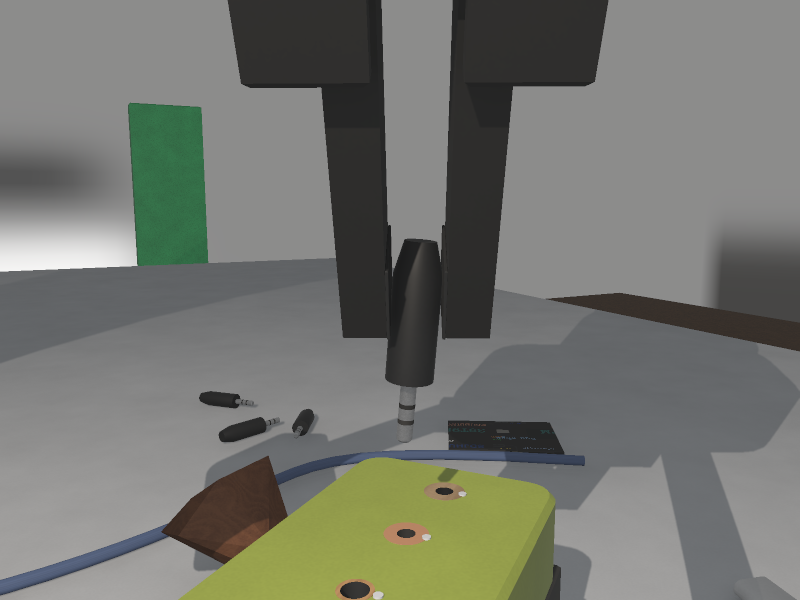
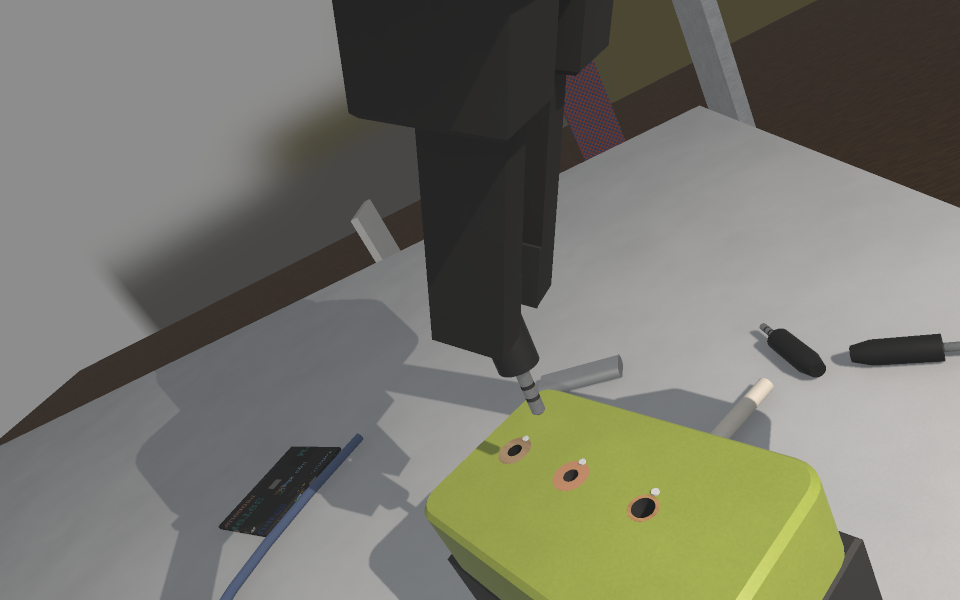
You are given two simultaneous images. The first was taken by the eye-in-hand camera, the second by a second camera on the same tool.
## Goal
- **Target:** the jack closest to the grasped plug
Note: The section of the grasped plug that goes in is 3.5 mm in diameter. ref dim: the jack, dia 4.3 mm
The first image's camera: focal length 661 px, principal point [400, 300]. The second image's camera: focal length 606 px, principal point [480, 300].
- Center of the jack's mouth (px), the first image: [406, 533]
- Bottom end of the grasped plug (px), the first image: [404, 440]
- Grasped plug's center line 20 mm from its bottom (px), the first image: [411, 352]
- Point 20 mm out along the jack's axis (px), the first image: [406, 448]
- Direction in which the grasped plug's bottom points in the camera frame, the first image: [-0.08, 0.98, 0.19]
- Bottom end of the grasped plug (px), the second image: [539, 412]
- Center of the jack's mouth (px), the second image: [570, 475]
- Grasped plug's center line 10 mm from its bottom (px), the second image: [524, 378]
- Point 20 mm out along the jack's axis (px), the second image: [538, 418]
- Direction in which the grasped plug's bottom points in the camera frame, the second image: [0.38, 0.86, 0.33]
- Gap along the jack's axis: 22.4 mm
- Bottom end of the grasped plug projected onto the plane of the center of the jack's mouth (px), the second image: [575, 476]
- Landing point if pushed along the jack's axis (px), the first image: [404, 536]
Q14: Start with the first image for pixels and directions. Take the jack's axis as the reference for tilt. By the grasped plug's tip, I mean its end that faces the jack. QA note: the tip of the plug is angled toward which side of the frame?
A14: Left
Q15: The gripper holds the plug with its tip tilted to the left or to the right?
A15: The tip is tilted to the left.
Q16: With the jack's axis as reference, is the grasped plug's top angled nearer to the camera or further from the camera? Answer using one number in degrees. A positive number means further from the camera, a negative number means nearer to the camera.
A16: -3
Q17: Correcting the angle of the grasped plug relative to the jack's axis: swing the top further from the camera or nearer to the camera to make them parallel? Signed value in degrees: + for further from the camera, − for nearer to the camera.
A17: 3
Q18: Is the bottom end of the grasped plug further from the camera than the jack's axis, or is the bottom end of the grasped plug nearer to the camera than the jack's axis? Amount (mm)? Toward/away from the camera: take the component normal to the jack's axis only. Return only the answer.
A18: 1.5 mm nearer
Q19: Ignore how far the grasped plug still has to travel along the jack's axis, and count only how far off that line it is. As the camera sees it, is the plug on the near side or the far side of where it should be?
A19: the near side
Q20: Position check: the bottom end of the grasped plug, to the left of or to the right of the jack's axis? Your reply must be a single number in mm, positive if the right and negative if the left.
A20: -0.5
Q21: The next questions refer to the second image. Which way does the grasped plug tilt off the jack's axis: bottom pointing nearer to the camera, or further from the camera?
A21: Nearer
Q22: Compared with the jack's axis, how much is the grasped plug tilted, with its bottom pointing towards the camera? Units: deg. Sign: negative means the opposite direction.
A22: 2
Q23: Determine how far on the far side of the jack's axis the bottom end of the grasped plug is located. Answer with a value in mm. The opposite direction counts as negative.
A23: -1.3
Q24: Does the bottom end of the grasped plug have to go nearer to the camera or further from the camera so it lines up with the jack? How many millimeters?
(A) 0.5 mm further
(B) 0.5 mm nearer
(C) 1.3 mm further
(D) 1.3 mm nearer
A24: C
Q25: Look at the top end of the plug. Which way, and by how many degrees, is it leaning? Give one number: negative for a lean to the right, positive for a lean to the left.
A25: -5°
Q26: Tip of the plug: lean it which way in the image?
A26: Right
